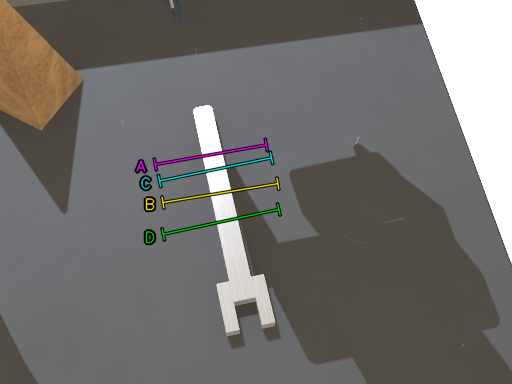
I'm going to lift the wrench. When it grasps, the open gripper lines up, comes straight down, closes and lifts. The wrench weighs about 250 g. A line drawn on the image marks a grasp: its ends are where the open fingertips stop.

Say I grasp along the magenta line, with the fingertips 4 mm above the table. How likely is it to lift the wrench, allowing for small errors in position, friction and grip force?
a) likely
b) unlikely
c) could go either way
a
